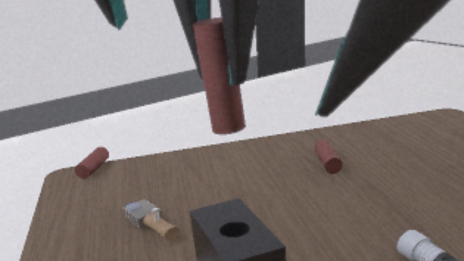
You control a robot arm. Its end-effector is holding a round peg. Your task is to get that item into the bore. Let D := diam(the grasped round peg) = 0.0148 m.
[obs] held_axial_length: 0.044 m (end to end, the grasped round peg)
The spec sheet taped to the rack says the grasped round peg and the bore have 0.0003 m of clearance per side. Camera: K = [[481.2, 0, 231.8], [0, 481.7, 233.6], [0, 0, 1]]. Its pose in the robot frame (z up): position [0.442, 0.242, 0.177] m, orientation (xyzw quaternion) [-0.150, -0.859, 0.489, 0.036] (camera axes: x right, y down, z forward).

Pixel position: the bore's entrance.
(234, 229)
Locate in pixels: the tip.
(229, 128)
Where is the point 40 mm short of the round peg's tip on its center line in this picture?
(213, 31)
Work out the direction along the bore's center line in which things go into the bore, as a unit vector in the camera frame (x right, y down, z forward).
[0.08, 0.85, 0.52]
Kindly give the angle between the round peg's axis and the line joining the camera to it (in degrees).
71°
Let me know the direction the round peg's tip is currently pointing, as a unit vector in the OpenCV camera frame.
[0.15, 0.84, 0.53]
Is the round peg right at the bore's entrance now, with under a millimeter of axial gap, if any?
no
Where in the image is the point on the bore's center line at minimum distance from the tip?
(224, 126)
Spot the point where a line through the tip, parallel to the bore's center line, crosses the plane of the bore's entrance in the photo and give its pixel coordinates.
(238, 231)
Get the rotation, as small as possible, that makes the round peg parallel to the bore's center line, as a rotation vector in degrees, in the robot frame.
[0, -4, 0]
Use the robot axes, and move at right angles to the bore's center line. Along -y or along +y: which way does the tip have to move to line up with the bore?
-y
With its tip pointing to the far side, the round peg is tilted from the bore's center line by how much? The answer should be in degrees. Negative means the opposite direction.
1
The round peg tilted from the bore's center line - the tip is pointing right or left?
right
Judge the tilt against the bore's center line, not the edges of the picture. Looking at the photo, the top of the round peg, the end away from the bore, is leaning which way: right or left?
left
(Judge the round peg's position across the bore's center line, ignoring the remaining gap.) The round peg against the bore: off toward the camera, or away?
toward the camera
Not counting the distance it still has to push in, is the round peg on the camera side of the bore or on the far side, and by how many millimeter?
On the camera side, 2.2 mm.
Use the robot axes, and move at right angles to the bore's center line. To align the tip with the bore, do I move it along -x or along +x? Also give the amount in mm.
+x, 1.2 mm
